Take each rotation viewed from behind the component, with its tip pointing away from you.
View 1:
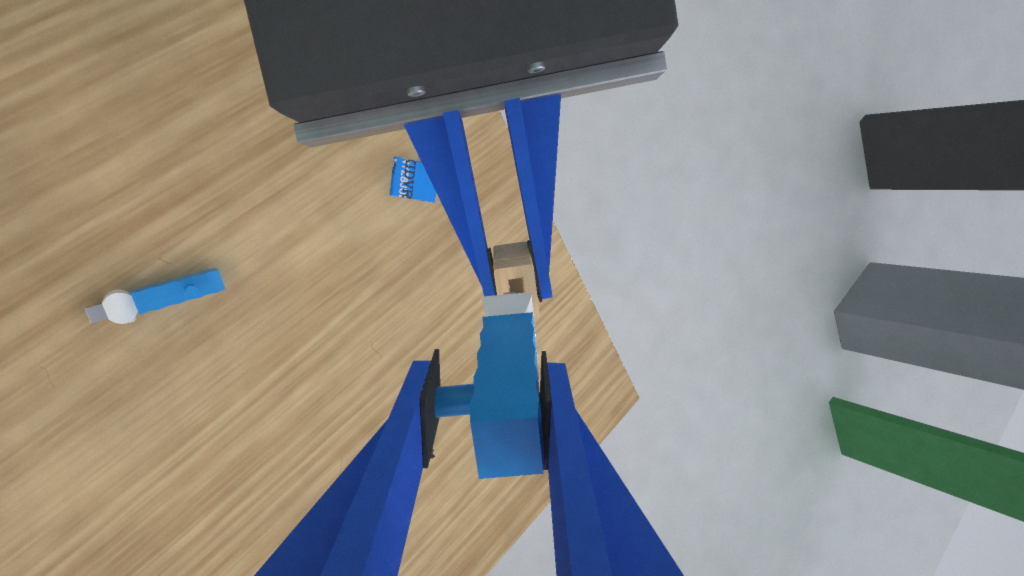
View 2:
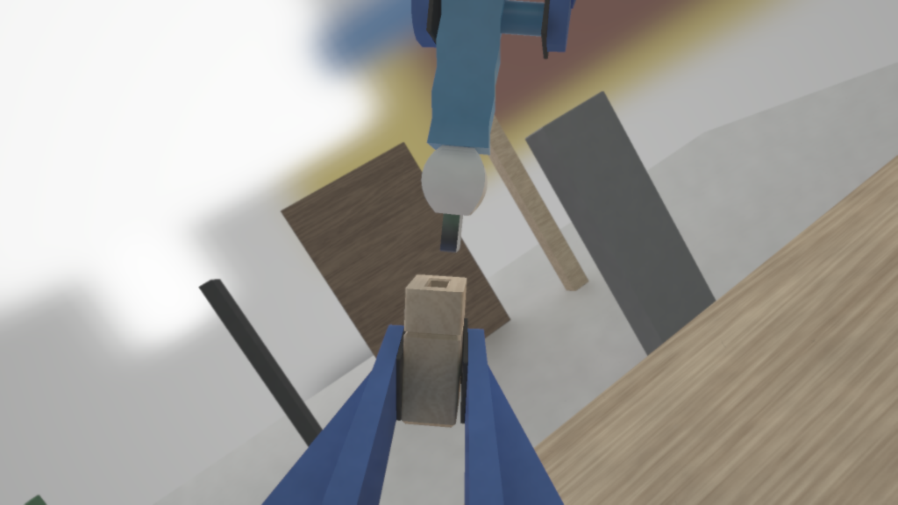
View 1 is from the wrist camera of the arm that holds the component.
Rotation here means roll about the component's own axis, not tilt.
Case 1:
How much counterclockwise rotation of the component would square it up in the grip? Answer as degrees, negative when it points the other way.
-7
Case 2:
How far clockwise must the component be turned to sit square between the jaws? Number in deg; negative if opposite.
7
